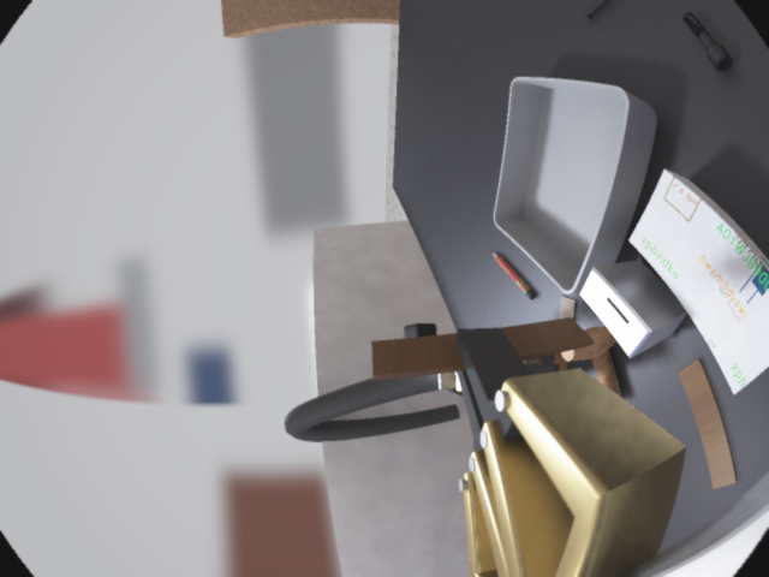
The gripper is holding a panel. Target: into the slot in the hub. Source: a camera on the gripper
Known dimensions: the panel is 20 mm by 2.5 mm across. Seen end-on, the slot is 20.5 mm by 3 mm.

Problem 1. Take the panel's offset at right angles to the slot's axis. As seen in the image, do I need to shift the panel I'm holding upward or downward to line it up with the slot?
upward
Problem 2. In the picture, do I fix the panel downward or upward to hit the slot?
Fix it upward in the picture.
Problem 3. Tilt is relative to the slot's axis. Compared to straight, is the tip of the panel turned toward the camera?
Yes
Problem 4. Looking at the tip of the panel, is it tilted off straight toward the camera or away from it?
Toward
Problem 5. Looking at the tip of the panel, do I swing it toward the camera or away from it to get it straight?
Away
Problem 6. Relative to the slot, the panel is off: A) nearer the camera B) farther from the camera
A
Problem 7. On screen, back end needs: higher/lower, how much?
Lower, 4.0°
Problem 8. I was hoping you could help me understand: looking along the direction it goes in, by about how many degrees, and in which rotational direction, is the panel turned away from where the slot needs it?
14.4° counterclockwise
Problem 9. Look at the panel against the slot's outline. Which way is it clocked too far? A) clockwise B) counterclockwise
B
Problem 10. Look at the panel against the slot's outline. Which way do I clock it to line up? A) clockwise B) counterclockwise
A
